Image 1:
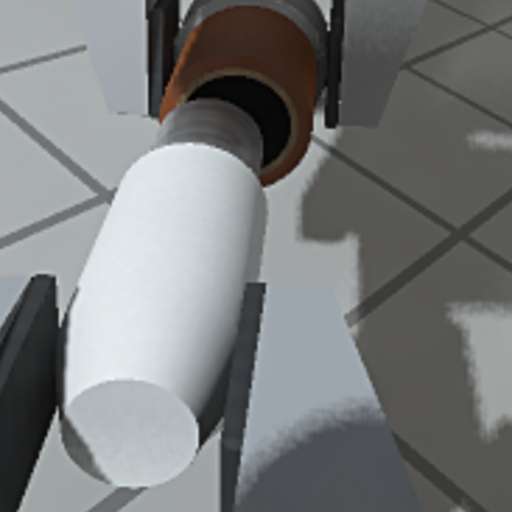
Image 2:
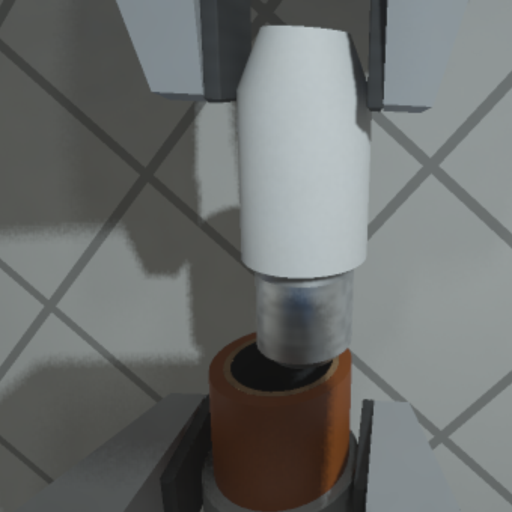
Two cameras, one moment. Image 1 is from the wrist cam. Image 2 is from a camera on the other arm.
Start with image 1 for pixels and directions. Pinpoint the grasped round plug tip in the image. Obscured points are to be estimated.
[211, 138]

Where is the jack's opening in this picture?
[235, 124]

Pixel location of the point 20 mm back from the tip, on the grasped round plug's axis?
[181, 247]

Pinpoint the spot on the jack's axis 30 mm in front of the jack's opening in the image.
[194, 303]

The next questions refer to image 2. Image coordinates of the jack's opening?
[282, 361]

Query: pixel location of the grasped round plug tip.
[305, 350]

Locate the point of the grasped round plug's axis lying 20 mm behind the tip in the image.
[305, 209]

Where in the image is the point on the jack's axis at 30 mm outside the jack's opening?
[280, 136]

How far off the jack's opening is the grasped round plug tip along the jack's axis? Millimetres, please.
1 mm

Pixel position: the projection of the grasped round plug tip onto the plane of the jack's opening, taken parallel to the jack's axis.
[305, 355]

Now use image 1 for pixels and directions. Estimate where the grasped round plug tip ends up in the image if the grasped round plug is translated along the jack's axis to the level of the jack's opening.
[212, 134]

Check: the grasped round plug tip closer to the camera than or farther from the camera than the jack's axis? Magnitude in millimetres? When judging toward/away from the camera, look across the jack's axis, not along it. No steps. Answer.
2 mm farther

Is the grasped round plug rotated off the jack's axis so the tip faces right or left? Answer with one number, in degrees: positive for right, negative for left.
0
